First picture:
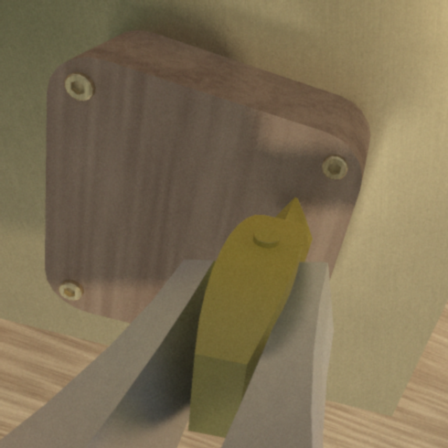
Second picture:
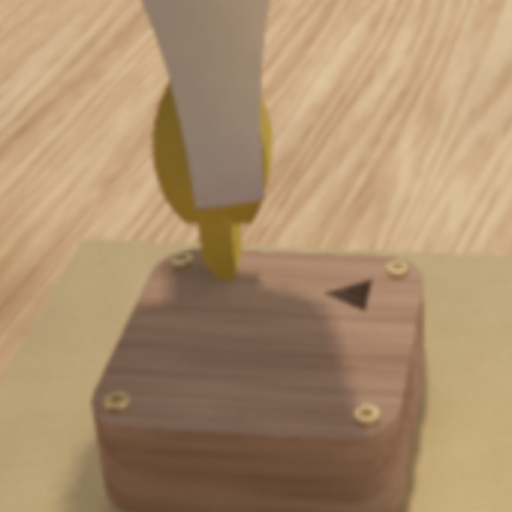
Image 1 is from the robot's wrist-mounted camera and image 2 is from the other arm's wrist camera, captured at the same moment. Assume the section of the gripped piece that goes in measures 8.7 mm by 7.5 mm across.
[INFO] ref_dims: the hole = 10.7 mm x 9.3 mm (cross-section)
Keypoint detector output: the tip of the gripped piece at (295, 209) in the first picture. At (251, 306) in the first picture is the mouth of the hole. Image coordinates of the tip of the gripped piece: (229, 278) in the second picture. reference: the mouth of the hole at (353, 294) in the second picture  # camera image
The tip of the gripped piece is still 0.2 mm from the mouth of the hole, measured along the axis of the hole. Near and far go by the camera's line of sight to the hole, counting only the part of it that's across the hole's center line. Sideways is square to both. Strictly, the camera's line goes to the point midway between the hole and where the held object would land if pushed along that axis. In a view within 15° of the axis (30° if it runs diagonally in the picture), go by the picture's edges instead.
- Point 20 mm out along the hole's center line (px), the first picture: (222, 379)
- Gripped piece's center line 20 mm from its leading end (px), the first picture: (269, 271)
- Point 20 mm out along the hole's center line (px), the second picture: (348, 207)
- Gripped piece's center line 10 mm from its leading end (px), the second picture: (224, 236)
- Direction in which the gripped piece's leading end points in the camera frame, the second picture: [0.04, 0.90, 0.44]
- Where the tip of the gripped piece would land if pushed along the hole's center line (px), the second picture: (229, 278)
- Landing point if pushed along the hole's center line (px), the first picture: (295, 209)
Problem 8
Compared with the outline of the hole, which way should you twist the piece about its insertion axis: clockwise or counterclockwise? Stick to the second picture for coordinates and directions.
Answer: Twist it clockwise.
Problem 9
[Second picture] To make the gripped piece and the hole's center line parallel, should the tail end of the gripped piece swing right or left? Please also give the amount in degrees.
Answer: 1° right
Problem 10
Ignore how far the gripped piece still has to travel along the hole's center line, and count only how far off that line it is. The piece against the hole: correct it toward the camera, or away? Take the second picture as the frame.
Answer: toward the camera
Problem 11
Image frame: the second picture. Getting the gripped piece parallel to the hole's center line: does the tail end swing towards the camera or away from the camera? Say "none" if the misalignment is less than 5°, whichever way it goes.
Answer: none
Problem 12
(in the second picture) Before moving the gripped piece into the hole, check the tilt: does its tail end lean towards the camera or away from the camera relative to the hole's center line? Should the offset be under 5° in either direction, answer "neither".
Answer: neither
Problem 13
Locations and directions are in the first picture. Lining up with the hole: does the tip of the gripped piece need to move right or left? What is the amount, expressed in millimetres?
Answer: 1.0 mm left
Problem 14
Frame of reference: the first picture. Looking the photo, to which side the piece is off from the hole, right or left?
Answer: Right
